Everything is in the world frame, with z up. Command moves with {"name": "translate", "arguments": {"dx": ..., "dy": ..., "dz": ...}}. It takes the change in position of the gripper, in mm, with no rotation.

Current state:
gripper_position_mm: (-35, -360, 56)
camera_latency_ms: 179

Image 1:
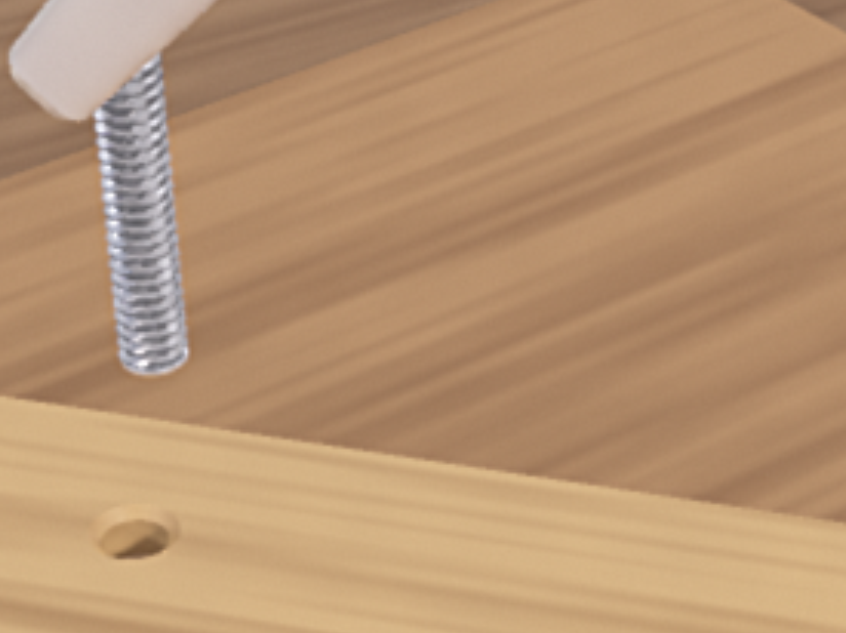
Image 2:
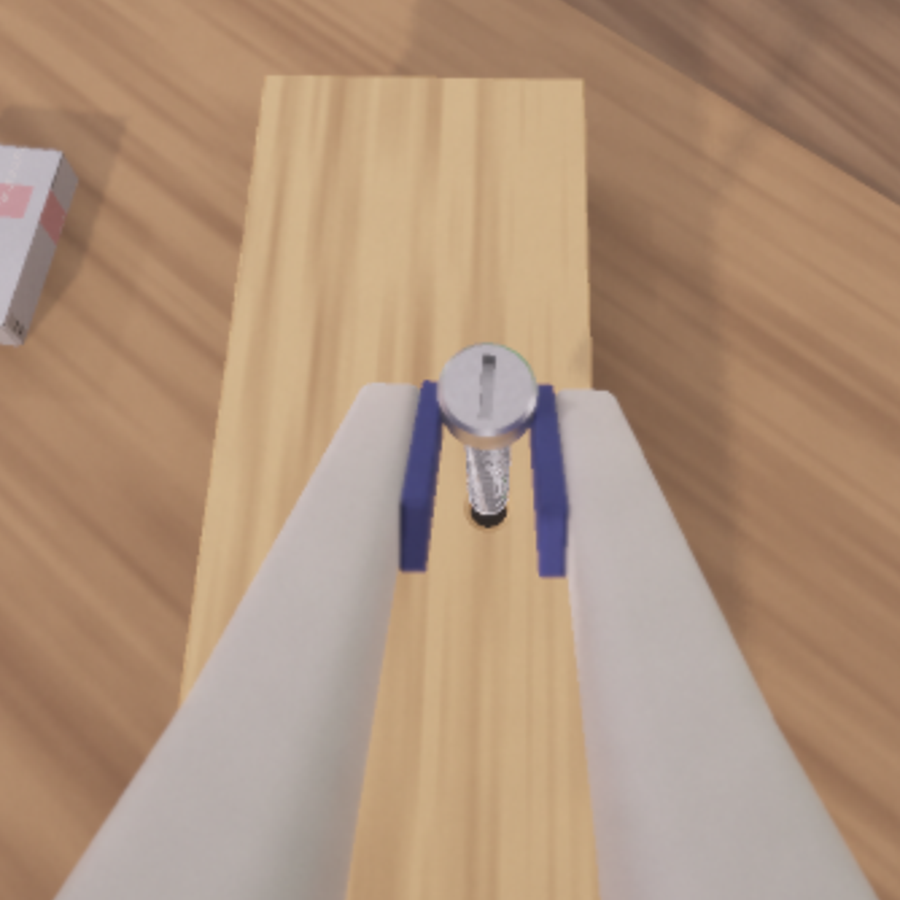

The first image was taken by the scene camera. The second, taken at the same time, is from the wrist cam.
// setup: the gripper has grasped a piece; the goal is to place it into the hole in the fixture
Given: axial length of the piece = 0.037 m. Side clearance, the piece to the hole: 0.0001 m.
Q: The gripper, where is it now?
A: (-35, -360, 56)
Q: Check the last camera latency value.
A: 179 ms
